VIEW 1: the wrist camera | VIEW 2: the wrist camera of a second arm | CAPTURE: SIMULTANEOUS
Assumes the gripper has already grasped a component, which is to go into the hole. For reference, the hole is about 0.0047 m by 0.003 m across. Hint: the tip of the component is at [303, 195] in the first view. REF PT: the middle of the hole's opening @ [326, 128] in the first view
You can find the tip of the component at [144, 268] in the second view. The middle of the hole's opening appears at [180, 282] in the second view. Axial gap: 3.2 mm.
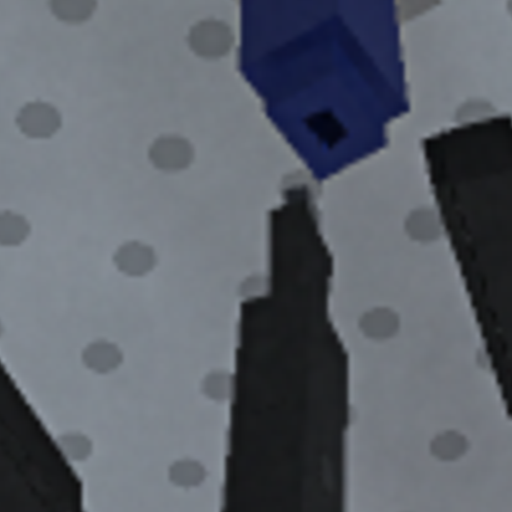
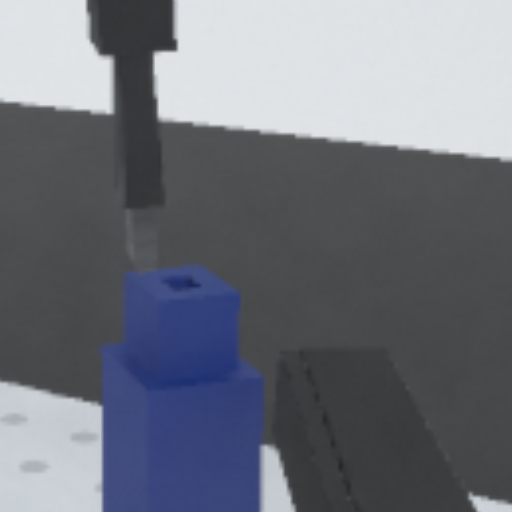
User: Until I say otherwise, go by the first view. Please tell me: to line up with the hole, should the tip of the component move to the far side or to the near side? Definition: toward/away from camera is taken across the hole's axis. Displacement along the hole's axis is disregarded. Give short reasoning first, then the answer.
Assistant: The first view: tip at [303, 195], hole at [326, 128]
The second view: tip at [144, 268], hole at [180, 282]
Let g be the gap along the axis, d the offset away from the first view's camera, and s the offset to the right in the first view
s ≈ -2.7 mm
In the first view it looks 7.0 mm out along the axis: 0.49 g + 0.87 d + 0.01 s = 7.0
In the second view it looks 1.3 mm out along the axis: 0.95 g - 0.29 d - 0.05 s = 1.3
Solving: g = 3.2 mm, d = 6.3 mm
=> near side
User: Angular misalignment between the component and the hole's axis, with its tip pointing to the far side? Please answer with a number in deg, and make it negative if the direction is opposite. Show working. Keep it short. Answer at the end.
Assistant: If it were straight, the component would be seen about 32° from end-on
It's seen about 34° from end-on
Its tail end leans 34 - 32 = 2° to the far side, so its tip points to the near side
=> -2
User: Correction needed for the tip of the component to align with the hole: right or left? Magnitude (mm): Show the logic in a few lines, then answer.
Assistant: Tip at [303, 195], hole at [326, 128]
Gap along the axis ≈ 3.2 mm
Pushed straight in, it lands at [302, 180]
Its miss has a component of 25.6 px left
Scale that way ≈ 9.59 px/mm
Offset = 25.6 / 9.59 = 2.7 mm
=> 2.7 mm right
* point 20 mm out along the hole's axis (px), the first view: [331, 231]
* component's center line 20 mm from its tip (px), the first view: [296, 312]
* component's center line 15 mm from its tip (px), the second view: [136, 123]
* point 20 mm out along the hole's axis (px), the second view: [182, 91]
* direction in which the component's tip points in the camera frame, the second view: [0.09, 0.94, 0.32]
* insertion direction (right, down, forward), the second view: [0.03, 0.96, 0.29]
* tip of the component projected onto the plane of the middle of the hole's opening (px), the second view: [144, 299]
